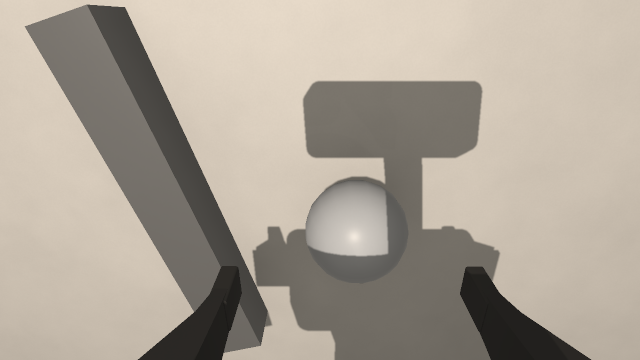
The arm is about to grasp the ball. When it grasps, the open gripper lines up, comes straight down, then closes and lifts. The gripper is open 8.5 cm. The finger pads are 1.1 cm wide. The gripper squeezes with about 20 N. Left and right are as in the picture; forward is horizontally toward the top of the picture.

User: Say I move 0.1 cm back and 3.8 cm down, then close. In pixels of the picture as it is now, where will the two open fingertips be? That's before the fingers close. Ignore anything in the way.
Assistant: [257, 227] and [431, 227]

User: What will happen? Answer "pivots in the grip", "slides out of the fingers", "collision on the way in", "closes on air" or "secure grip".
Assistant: secure grip
